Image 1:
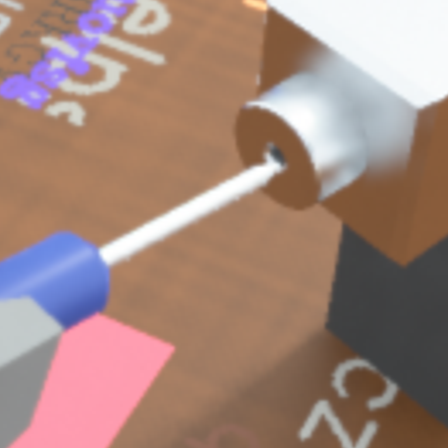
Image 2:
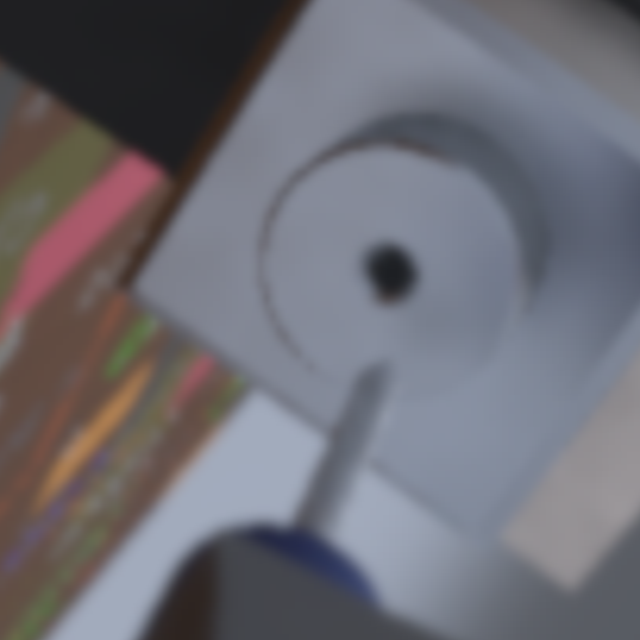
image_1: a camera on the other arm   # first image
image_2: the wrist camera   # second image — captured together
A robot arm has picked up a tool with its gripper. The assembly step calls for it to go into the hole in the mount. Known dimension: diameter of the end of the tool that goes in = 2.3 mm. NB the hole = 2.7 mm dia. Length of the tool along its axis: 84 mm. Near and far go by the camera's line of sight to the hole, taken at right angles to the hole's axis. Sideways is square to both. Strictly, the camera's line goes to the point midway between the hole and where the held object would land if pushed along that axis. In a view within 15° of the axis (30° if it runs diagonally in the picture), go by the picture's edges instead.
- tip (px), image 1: [279, 164]
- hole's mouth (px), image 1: [275, 157]
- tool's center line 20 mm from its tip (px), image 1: [156, 231]
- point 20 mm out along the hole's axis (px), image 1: [151, 234]
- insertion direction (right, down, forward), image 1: [0.73, -0.43, 0.53]
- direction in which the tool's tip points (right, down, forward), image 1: [0.71, -0.35, 0.61]
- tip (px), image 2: [387, 362]
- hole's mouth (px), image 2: [387, 274]
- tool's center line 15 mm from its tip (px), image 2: [340, 471]
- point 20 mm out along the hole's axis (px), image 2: [285, 378]
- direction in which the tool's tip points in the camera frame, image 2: [0.21, -0.45, 0.87]
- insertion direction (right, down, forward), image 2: [0.30, -0.38, 0.88]
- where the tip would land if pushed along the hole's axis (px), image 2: [398, 348]
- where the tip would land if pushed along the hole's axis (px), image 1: [295, 154]

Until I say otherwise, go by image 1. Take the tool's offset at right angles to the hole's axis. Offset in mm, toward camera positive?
4.1 mm

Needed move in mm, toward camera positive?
-4.1 mm

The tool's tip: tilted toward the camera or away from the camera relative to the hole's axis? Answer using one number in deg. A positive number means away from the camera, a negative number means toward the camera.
6

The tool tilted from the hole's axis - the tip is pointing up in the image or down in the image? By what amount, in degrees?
down, 3 deg

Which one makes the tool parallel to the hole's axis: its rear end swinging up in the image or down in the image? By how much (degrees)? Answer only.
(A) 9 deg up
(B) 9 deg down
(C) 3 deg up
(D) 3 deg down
D
